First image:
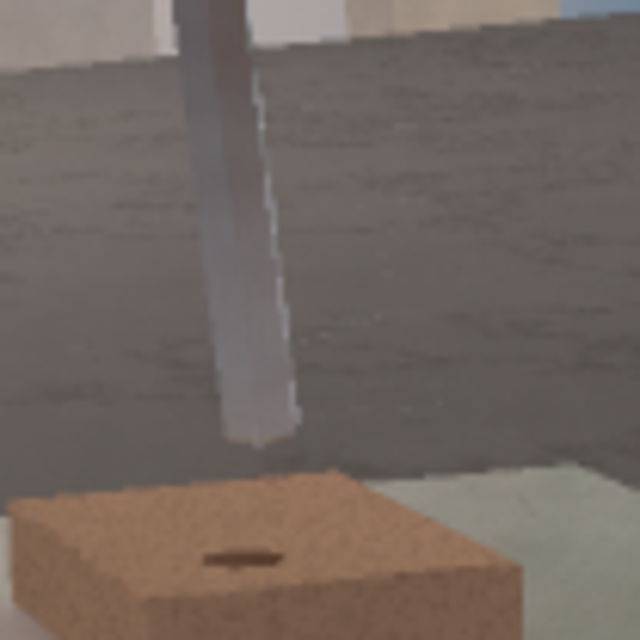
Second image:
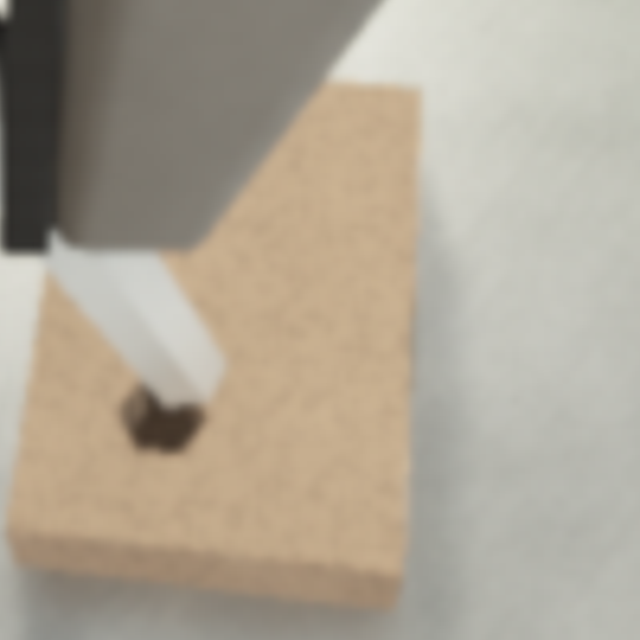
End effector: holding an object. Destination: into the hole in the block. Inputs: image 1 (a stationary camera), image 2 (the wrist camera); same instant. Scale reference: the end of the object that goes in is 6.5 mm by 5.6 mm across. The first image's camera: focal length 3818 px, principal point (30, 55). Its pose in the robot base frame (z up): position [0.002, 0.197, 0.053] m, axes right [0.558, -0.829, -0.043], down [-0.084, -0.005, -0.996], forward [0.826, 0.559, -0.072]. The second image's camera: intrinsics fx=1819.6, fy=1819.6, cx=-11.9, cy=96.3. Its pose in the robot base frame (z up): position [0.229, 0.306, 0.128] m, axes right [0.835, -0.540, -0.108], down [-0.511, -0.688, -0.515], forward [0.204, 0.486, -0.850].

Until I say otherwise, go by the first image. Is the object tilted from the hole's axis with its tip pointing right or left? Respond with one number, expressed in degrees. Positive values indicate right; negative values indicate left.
4

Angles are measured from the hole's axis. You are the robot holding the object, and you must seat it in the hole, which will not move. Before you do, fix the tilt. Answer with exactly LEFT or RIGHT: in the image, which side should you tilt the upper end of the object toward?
RIGHT

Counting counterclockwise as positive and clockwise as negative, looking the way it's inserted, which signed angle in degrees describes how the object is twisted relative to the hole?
8°

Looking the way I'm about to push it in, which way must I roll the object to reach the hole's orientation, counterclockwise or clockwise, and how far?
Clockwise, 8°.

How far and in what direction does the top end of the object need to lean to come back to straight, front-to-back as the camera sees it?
12° away from the camera

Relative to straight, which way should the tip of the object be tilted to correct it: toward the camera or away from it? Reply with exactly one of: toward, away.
toward

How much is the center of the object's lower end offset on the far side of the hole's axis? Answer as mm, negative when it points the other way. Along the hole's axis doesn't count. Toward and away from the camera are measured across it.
0.6

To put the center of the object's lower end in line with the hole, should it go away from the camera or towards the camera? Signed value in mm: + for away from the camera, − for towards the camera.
-0.6
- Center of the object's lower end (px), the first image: (262, 431)
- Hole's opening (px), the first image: (242, 559)
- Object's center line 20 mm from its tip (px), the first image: (233, 193)
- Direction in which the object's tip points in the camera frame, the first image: [0.13, 0.95, 0.28]
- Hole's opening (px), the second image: (161, 414)
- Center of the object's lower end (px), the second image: (185, 368)
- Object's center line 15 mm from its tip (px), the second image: (147, 317)
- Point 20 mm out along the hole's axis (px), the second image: (154, 310)
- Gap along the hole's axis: 10.0 mm
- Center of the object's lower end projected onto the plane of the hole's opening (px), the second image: (187, 417)
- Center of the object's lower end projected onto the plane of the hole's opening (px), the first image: (267, 556)
